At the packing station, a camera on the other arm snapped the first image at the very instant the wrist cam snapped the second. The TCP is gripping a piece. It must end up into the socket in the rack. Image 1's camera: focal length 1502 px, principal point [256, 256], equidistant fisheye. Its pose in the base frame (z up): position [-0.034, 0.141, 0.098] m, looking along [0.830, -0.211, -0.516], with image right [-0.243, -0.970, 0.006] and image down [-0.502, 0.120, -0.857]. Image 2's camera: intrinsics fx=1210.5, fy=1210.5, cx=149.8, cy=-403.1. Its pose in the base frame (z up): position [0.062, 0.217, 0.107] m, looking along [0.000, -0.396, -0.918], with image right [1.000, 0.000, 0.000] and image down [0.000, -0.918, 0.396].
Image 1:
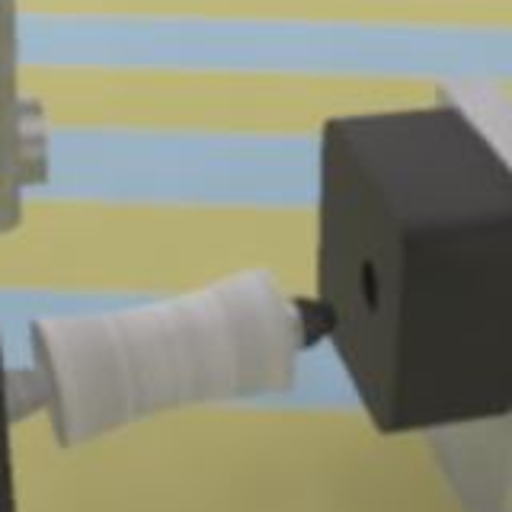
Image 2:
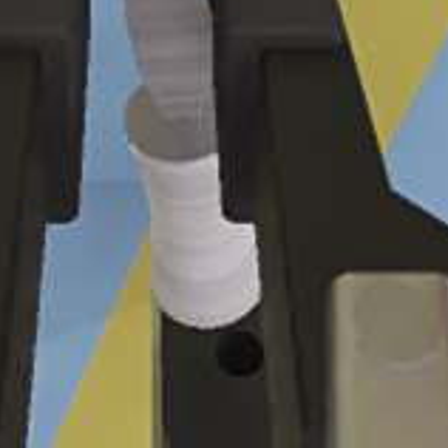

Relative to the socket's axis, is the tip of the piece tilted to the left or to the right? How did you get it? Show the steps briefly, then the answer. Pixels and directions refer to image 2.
Tip at [215, 315]
30 mm back along its center line: [177, 69]
If it were straight, that would be at [222, 76]
The difference has a component of 45.6 px to the left
At about 11.57 px/mm, that's 45.6 / 11.57 = 3.9 mm
Its tail end leans asin(3.9 / 30) = 7° that way, so its tip points to the right
Answer: right

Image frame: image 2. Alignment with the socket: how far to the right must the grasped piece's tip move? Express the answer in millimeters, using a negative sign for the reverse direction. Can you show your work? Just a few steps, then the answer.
Tip at [215, 315], socket at [239, 353]
Gap along the axis ≈ 4.2 mm
Pushed straight in, it lands at [214, 344]
Its miss has a component of 25.7 px to the left
Scale that way ≈ 10.37 px/mm
Offset = 25.7 / 10.37 = 2.5 mm
Answer: 2.5

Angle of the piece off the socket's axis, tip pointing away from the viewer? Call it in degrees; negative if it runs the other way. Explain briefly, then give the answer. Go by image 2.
If it were straight, the piece would be seen about 36° from end-on
It's seen about 38° from end-on
Its tail end leans 38 - 36 = 2° away from the viewer, so its tip points toward the viewer
Answer: -2

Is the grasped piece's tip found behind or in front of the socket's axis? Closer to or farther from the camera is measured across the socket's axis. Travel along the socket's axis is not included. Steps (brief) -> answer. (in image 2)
Image 2: tip at [215, 315], socket at [239, 353]
Image 1: tip at [331, 315], socket at [369, 285]
Let g be the gap along the axis, d the offset away from image 2's camera, and s the offset to the right in image 2
s ≈ -2.5 mm
In image 2 it looks 2.9 mm out along the axis: 0.57 g + 0.82 d + 0.01 s = 2.9
In image 1 it looks 3.6 mm out along the axis: 0.96 g + 0.18 d + 0.22 s = 3.6
Solving: g = 4.2 mm, d = 0.6 mm
Answer: behind

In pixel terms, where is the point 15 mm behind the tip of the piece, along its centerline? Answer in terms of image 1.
[165, 356]

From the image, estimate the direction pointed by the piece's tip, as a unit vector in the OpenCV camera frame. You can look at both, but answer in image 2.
[0.13, 0.93, 0.36]

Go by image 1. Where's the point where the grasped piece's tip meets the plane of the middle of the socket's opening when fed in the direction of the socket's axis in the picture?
[377, 309]

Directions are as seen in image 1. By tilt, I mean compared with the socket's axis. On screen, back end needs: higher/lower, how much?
Higher, 6°

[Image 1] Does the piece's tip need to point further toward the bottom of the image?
Yes
